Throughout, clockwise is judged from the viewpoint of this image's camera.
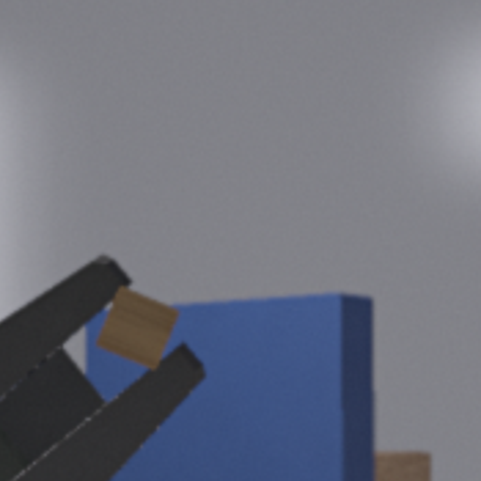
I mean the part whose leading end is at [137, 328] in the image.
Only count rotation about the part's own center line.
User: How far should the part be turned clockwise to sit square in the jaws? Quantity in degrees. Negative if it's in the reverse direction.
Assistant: 27
